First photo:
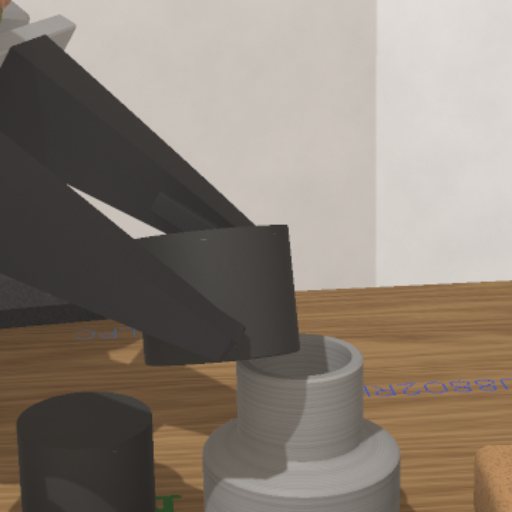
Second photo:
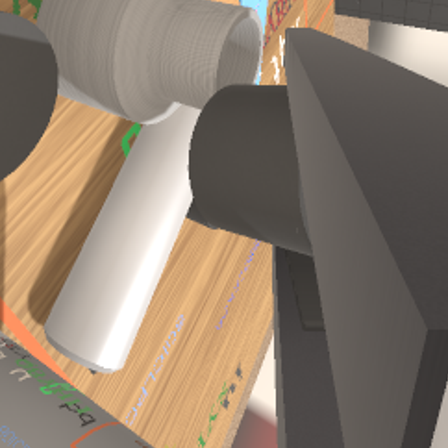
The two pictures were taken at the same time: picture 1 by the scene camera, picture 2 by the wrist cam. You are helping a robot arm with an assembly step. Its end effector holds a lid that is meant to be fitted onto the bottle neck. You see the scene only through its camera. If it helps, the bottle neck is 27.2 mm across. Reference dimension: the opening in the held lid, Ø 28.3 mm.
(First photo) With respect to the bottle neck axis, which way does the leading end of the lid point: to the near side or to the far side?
near side
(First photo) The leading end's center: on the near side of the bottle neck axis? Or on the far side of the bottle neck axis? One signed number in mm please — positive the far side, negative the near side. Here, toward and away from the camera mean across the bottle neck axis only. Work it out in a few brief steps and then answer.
The first photo: leading end at (222, 357), bottle neck at (299, 355)
The second photo: leading end at (235, 154), bottle neck at (241, 62)
Let g be the gap along the axis, d the offset away from the first photo's camera, and s the offset to the right in the first photo
s ≈ -16.0 mm
In the first photo it looks -0.4 mm out along the axis: 0.93 g + 0.37 d + 0.01 s = -0.4
In the second photo it looks 20.6 mm across the axis (down is positive): -0.78 d - 0.63 s = 20.6
Solving: g = 5.1 mm, d = -13.5 mm
So: -13.5
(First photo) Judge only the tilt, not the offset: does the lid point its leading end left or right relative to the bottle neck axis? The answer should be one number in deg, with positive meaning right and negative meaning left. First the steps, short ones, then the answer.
Leading end at (222, 357)
20 mm back along its center line: (213, 259)
If it were straight, that would be at (220, 263)
The difference has a component of 7.7 px left
At about 4.94 px/mm, that's 7.7 / 4.94 = 1.6 mm
Its tail end leans asin(1.6 / 20) = 5° that way, so its leading end points right
So: 5
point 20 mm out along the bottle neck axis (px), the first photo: (298, 266)
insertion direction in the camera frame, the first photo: [0.03, 0.97, 0.23]
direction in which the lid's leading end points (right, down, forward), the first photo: [0.09, 0.99, -0.09]
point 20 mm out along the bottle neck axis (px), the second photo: (323, 82)
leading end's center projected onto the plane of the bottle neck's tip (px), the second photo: (215, 147)
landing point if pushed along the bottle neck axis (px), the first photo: (223, 381)
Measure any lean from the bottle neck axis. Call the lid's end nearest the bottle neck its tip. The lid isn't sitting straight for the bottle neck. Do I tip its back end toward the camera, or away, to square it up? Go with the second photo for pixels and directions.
Away
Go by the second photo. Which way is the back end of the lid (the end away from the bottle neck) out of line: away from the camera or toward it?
Toward it
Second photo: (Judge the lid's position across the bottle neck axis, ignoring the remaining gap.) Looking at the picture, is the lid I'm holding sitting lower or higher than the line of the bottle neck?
lower
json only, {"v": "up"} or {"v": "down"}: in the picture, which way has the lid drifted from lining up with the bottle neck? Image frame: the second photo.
{"v": "down"}
